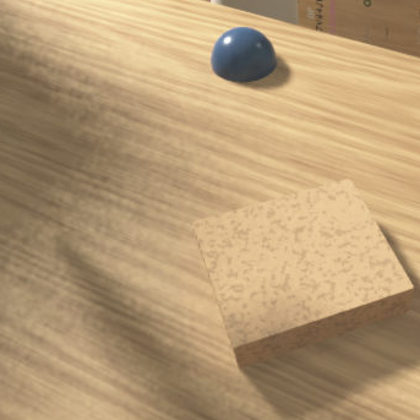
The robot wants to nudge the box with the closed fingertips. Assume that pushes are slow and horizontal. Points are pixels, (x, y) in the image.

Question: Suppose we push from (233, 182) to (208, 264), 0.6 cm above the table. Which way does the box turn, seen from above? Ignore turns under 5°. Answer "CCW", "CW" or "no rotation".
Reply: CCW

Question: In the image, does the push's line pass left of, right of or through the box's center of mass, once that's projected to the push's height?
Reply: Left of it

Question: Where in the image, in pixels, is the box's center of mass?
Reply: (299, 266)

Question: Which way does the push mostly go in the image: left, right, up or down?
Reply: down
